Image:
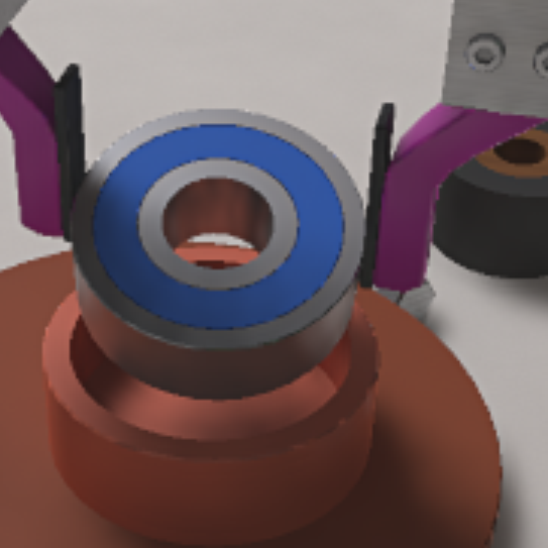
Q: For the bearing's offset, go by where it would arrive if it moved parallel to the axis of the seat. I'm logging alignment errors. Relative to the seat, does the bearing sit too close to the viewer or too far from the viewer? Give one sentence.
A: It sits too far from the viewer.
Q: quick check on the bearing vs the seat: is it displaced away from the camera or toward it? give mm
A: away from the camera, 4 mm
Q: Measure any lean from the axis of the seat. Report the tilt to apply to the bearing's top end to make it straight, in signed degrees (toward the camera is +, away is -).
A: -20°
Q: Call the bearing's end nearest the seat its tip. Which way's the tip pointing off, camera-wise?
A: Away from the camera.
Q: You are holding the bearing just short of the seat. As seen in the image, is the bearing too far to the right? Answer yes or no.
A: Yes
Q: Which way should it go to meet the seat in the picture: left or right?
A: Left
